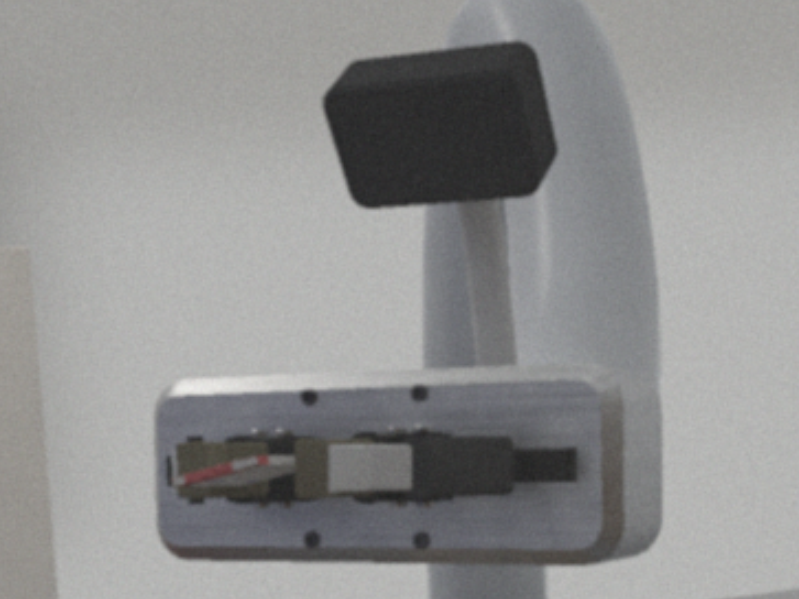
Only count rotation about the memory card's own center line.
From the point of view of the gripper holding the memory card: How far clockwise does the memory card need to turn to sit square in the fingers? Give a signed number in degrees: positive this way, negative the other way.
-12
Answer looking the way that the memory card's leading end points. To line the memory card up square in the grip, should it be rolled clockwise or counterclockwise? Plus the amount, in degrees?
12° counterclockwise
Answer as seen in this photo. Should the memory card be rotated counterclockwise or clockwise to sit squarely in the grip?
clockwise
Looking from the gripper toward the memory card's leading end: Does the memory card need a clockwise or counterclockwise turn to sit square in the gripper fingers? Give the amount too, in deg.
12° counterclockwise
